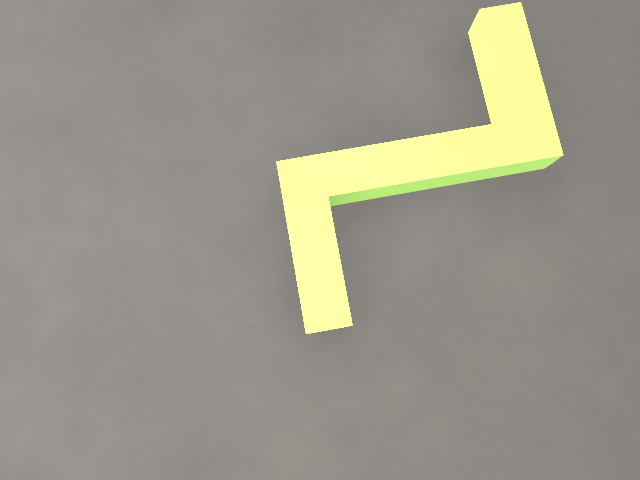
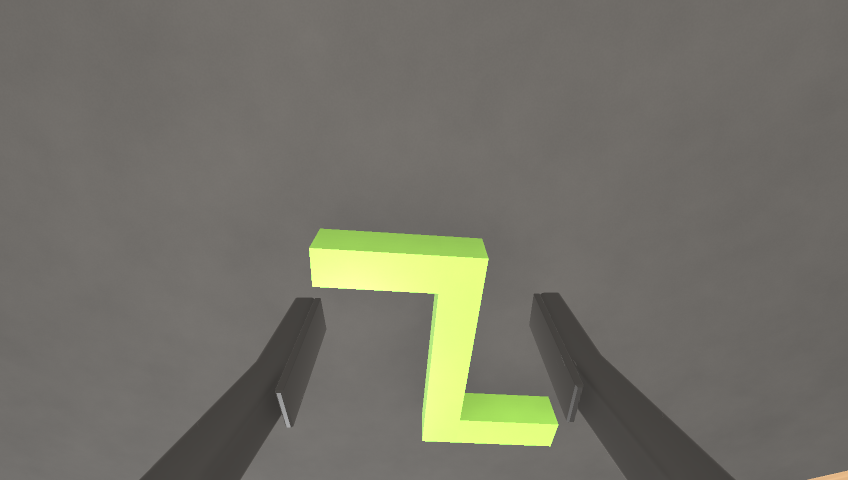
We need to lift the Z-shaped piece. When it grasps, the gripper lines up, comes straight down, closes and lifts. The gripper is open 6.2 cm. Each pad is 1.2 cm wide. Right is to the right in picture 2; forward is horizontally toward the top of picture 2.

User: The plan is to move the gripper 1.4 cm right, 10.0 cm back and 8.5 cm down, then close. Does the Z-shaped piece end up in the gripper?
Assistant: Yes.

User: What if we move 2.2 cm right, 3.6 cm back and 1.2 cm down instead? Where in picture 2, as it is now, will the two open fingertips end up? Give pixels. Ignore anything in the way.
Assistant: (402, 368) and (568, 365)

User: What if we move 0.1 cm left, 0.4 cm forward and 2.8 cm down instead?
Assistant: (339, 255) and (510, 252)

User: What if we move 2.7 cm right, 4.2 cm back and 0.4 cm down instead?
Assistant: (416, 396) and (587, 393)

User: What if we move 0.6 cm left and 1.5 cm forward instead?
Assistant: (294, 271) and (515, 267)
